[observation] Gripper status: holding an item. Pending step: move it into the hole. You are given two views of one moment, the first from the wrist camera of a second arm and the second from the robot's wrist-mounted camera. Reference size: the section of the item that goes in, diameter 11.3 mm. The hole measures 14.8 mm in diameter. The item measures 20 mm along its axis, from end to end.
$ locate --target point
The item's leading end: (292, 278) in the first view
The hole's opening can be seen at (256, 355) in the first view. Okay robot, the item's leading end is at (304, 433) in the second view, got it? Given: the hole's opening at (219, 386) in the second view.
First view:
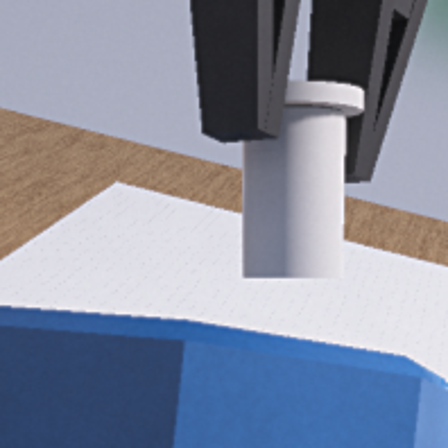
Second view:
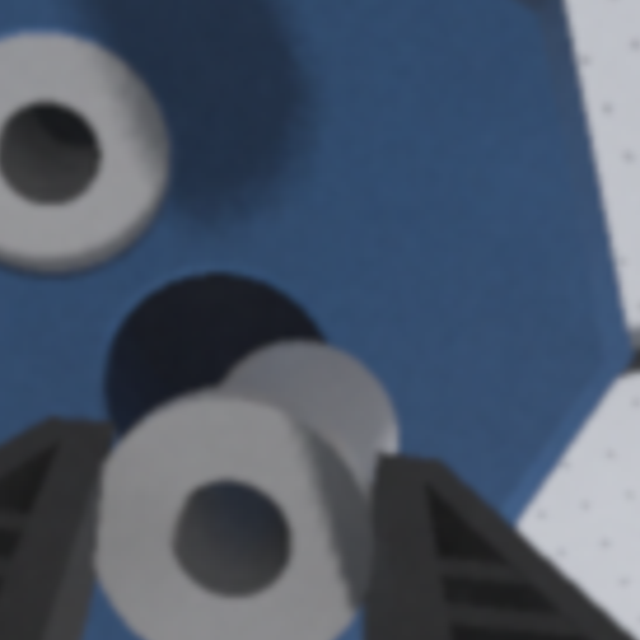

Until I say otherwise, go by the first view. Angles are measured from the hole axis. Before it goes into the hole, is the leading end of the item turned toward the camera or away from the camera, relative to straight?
away
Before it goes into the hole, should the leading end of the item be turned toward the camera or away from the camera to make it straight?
toward
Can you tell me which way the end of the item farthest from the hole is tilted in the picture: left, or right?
Left
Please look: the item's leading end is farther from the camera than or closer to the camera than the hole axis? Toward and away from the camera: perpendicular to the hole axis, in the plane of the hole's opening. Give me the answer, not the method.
farther
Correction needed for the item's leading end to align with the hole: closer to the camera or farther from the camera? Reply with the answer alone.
closer
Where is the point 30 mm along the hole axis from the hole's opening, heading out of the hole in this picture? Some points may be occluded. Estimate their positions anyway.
(287, 79)
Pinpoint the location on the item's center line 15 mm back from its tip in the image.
(293, 139)
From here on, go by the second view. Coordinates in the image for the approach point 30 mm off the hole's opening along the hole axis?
(194, 545)
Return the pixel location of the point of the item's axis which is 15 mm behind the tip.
(251, 509)
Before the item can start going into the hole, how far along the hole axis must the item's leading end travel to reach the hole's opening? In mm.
9 mm
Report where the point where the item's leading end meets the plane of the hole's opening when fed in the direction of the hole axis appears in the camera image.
(305, 389)
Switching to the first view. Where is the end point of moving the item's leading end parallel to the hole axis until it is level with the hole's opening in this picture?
(283, 362)
